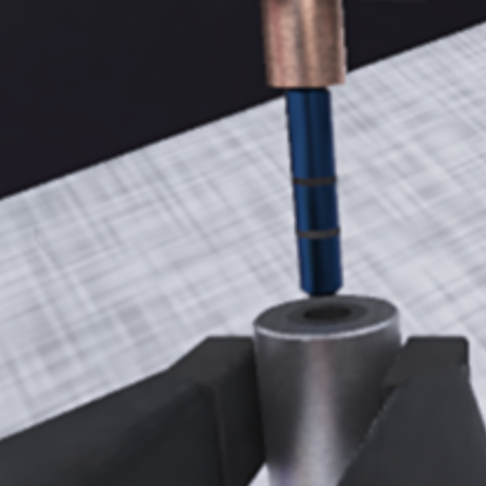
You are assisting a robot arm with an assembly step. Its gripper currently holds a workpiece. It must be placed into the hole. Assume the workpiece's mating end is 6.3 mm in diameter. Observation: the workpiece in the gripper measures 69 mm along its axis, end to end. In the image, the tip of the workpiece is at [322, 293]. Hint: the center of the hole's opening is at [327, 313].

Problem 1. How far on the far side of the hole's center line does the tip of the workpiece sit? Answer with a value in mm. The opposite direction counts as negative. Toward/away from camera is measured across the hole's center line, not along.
3.2

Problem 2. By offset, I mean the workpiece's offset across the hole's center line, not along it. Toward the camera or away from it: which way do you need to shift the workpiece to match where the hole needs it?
Toward

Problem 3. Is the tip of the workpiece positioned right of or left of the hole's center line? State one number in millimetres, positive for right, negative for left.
-0.5

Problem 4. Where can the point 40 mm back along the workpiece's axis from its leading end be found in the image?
[301, 8]

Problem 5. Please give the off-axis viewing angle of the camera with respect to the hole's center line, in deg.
73 deg

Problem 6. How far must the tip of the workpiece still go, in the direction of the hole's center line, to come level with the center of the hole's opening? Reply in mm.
2.2 mm

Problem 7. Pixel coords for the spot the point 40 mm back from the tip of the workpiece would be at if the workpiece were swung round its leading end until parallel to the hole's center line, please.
[300, 8]

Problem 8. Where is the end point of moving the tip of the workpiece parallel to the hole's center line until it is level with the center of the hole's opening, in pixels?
[323, 307]

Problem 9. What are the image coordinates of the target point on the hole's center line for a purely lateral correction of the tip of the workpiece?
[326, 298]

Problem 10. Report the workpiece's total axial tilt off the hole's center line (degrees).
1 deg
